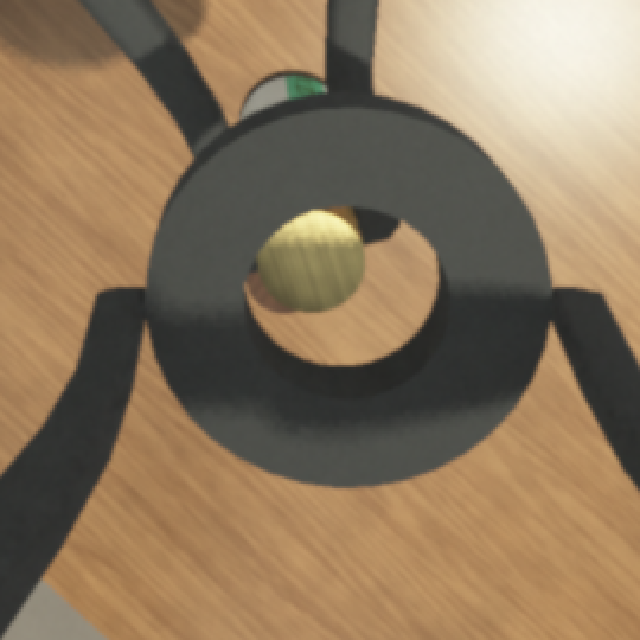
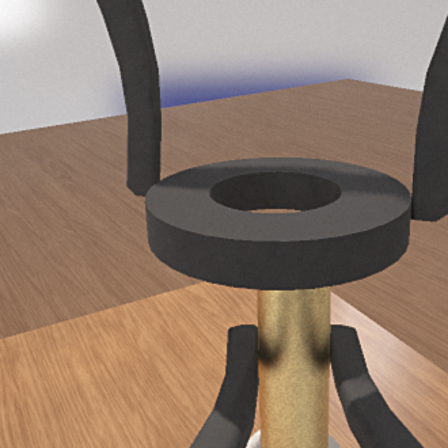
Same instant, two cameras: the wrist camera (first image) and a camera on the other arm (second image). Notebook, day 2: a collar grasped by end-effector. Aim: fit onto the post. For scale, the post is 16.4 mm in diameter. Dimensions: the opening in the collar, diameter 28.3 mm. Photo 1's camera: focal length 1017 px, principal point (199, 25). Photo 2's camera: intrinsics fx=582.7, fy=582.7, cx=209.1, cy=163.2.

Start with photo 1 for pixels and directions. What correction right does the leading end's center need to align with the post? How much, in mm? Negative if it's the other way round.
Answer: -4
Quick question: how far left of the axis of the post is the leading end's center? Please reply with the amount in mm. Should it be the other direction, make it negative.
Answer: -4
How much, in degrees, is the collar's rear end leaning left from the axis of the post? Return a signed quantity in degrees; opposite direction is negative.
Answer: -0.1
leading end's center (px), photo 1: (340, 276)
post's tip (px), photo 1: (311, 262)
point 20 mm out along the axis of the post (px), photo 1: (319, 323)
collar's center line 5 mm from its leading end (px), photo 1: (343, 290)
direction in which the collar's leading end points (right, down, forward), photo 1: [0.05, -0.17, 0.98]
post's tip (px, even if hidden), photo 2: (293, 254)
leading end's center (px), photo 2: (275, 230)
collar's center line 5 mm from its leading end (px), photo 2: (274, 209)
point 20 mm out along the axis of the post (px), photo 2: (293, 167)
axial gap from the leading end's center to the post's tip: 5 mm
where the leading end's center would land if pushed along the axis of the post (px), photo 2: (275, 253)
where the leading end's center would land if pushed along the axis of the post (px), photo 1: (337, 261)
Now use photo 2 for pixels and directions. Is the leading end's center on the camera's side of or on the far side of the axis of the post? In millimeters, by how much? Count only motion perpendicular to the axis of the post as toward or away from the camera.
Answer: far side, 1 mm
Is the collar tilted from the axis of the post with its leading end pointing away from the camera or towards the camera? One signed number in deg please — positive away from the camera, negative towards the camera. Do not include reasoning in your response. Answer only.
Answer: -0.1
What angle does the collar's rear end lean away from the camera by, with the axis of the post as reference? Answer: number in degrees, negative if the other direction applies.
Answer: 0.1
